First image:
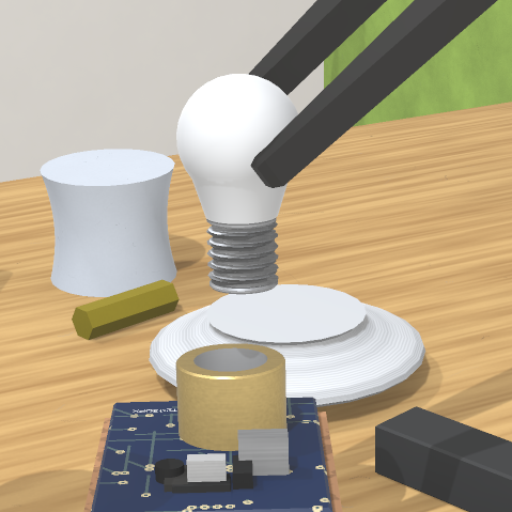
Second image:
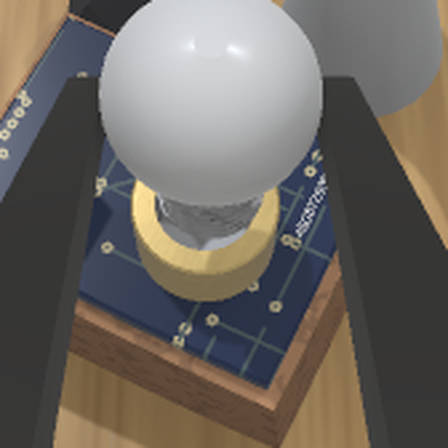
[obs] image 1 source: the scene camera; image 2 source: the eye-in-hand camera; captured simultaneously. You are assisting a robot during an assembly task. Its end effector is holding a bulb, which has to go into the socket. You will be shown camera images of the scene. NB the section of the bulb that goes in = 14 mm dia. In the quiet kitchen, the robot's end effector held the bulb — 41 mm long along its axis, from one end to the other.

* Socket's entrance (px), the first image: (230, 359)
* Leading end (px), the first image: (243, 285)
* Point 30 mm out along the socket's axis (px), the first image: (226, 210)
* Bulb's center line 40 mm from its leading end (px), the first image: (238, 81)
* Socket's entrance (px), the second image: (205, 202)
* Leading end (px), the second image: (211, 191)
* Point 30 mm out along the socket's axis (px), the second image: (204, 116)
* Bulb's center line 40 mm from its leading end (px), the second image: (211, 48)
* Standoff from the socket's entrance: 14.4 mm
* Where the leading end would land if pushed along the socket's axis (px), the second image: (211, 227)
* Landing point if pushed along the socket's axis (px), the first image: (245, 355)
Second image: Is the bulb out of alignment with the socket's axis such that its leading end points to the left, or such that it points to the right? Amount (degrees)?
0 degrees
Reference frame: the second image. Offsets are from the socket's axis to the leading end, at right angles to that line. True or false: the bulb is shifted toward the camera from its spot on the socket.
True
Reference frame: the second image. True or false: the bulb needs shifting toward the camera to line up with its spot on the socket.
False
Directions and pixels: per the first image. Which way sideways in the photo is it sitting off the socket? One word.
right
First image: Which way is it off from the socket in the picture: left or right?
Right
